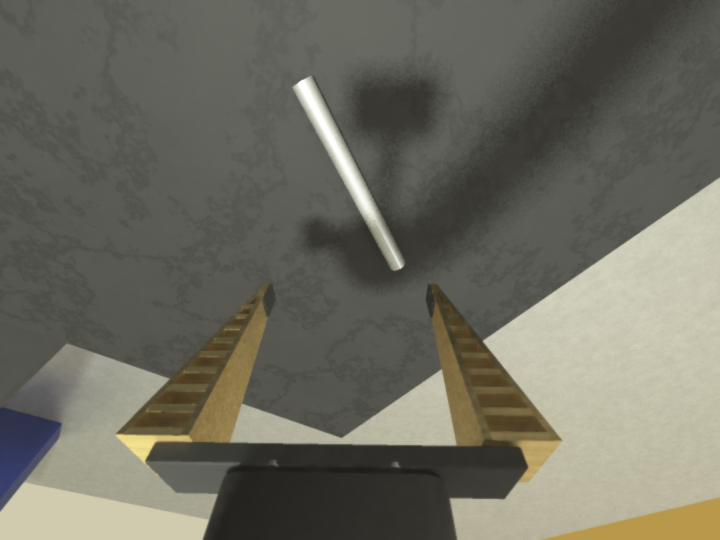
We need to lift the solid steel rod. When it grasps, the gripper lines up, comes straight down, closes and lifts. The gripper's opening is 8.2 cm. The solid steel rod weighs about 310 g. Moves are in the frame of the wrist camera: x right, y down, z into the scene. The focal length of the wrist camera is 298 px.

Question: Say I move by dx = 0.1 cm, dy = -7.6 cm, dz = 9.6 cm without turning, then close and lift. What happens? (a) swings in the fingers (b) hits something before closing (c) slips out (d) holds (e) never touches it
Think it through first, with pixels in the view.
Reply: Open fingertips: (306, 195) and (402, 194)
Their height above the table: 2.0 cm
Way in: clear.
Between the pads: nothing. They close 0.4 cm short of it.
Answer: e

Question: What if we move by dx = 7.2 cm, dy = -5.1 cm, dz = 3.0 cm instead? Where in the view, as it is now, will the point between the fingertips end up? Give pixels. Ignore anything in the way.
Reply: (464, 207)

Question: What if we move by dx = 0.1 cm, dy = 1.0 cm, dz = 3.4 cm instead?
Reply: (352, 303)

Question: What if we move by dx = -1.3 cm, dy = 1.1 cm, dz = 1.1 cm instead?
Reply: (327, 309)

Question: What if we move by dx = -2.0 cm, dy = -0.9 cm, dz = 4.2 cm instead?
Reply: (322, 273)
